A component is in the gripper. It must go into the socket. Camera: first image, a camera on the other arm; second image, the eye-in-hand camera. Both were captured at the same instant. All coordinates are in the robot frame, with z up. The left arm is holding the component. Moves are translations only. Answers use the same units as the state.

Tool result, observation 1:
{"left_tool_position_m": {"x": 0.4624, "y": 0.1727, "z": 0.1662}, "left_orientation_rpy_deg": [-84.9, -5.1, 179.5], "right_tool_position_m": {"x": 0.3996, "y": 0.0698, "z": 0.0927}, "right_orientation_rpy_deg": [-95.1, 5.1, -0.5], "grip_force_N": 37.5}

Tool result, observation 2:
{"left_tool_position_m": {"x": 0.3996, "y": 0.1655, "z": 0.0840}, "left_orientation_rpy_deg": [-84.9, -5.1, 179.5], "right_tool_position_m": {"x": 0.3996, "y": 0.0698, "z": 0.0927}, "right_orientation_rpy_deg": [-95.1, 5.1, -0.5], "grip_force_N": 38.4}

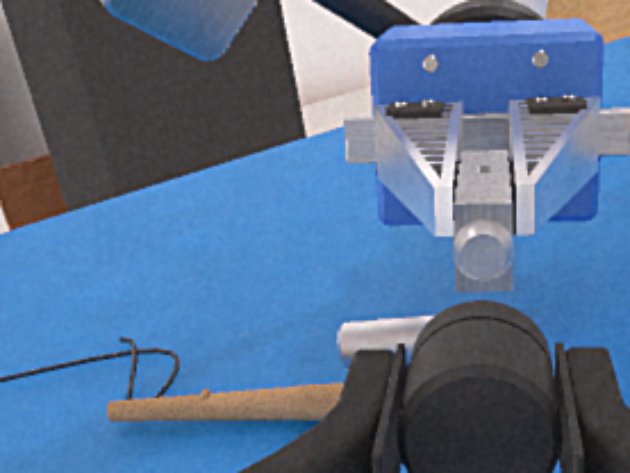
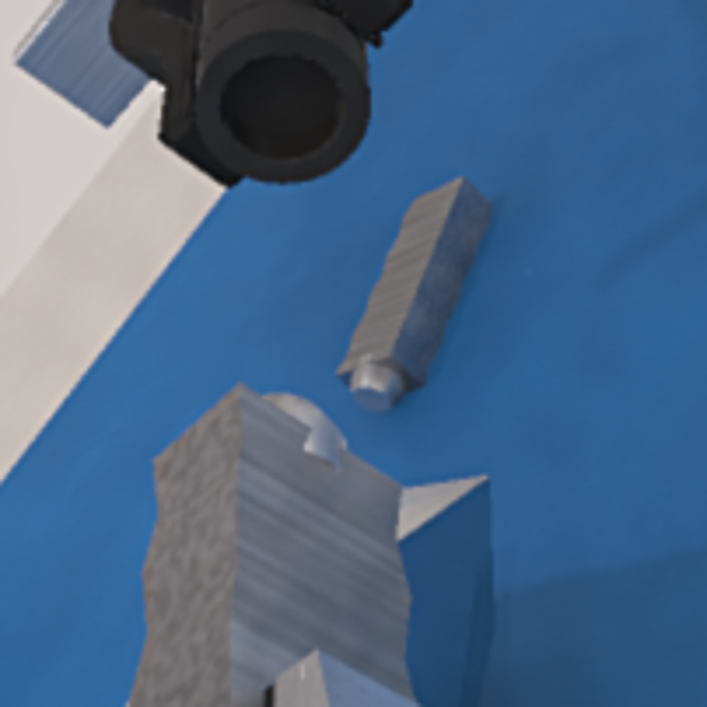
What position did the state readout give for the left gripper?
{"x": 0.3996, "y": 0.1655, "z": 0.0840}

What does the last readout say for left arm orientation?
[-84.9, -5.1, 179.5]
